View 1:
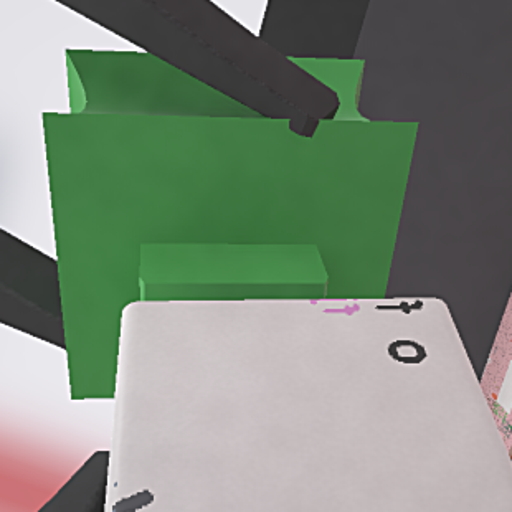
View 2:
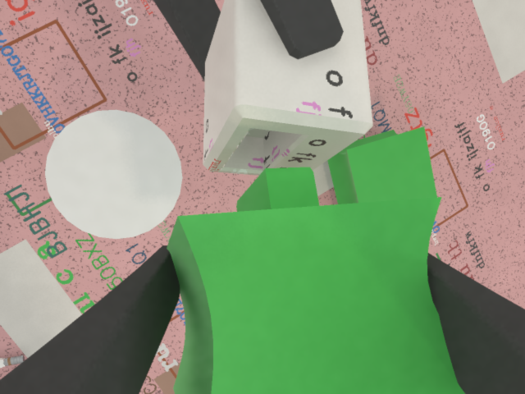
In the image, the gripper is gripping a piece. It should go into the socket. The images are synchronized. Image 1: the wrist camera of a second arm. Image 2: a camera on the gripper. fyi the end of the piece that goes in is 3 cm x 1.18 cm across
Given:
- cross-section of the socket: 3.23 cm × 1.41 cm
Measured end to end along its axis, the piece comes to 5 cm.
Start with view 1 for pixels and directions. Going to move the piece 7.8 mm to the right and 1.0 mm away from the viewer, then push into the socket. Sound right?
No. Tilt the piece's rear end 3° to the right and 6° toward the viewer, pivoting on its tip. Then make that move, and slide it straight in.
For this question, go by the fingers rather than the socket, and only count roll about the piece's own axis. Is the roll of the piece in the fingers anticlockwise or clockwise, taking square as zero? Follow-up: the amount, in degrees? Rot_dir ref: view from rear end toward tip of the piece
Clockwise, 17°
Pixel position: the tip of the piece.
x=234, y=313
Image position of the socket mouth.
x=290, y=361
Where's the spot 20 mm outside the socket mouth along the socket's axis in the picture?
x=277, y=281
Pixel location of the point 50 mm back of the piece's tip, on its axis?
x=213, y=189
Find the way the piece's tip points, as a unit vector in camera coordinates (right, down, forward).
[0.10, 0.59, -0.80]
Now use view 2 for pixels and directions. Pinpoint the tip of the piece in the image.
x=269, y=185
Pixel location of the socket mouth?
x=259, y=155
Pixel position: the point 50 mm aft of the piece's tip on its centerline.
x=299, y=387
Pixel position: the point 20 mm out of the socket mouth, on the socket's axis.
x=260, y=221
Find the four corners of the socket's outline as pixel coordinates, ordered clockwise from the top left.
x=252, y=130, x=304, y=136, x=264, y=173, x=223, y=169
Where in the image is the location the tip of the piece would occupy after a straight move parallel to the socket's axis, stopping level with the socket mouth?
x=268, y=145
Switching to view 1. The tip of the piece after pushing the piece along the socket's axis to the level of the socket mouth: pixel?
x=238, y=362
